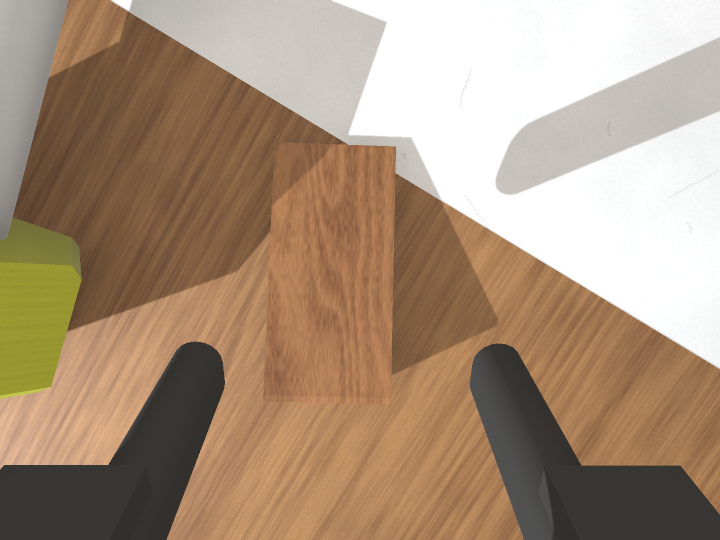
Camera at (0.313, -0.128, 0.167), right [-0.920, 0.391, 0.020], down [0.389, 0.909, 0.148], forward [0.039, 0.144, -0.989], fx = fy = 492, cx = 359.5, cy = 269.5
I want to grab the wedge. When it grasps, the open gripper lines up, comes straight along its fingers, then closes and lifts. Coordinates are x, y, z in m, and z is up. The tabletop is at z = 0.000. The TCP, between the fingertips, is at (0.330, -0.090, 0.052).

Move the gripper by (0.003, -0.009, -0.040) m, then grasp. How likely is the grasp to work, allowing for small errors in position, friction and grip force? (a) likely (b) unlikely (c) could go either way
a
